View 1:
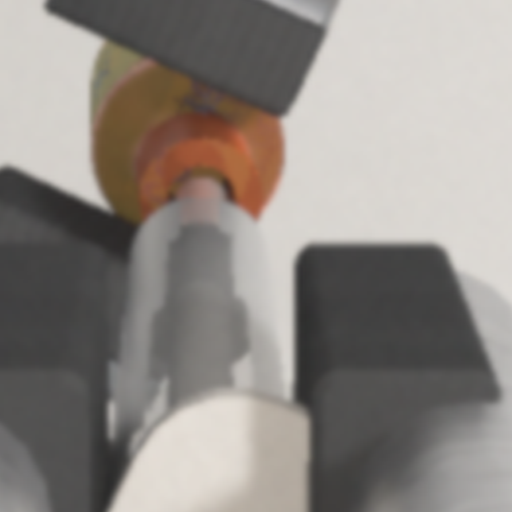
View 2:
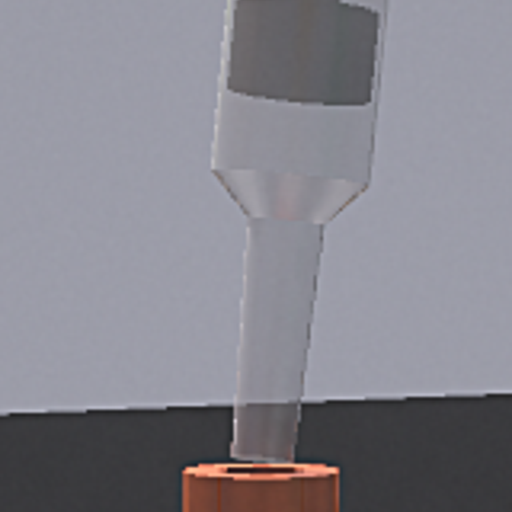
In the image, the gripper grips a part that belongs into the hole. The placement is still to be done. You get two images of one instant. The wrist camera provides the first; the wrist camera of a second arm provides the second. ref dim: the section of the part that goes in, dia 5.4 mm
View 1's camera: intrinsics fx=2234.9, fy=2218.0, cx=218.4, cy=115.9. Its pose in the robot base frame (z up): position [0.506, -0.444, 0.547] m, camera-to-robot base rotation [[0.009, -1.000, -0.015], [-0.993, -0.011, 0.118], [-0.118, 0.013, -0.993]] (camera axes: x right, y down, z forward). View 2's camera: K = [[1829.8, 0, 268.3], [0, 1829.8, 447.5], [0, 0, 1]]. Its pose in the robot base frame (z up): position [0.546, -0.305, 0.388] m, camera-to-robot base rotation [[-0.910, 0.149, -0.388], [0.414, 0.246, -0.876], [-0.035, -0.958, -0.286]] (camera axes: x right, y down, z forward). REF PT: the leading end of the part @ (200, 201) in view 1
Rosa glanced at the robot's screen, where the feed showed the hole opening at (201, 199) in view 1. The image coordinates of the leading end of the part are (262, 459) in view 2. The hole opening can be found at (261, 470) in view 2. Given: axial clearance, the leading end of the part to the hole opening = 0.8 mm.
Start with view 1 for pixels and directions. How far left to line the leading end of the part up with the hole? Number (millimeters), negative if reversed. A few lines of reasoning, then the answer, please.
Tip at (200, 201), hole at (201, 199)
Gap along the axis ≈ 0.8 mm
Pushed straight in, it lands at (200, 199)
Its miss has a component of 1.2 px left
Scale that way ≈ 11.22 px/mm
Offset = 1.2 / 11.22 = 0.1 mm
So: -0.1
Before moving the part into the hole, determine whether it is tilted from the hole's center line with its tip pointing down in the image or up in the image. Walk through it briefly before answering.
Tip at (200, 201)
50 mm back along its center line: (200, 390)
If it were straight, that would be at (235, 326)
The difference has a component of 64.0 px down in the image
At about 14.53 px/mm, that's 64.0 / 14.53 = 4.4 mm
Its rear end leans asin(4.4 / 50) = 5° that way, so its tip points up in the image
So: Up
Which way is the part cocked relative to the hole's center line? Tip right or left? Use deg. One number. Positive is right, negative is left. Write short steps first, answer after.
Tip at (200, 201)
50 mm back along its center line: (200, 390)
If it were straight, that would be at (235, 326)
The difference has a component of 34.7 px left
At about 14.97 px/mm, that's 34.7 / 14.97 = 2.3 mm
Its rear end leans asin(2.3 / 50) = 3° that way, so its tip points right
So: 3
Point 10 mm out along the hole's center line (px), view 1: (207, 219)
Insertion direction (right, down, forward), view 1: [-0.05, -0.13, 0.99]
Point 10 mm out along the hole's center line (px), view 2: (261, 330)
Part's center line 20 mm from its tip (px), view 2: (290, 178)
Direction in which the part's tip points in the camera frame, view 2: [-0.10, 0.99, 0.09]
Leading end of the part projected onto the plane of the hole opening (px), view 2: (262, 470)
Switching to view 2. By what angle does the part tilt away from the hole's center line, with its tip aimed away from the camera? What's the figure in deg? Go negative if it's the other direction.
0
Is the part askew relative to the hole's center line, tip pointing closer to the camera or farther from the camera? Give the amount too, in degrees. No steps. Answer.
0°
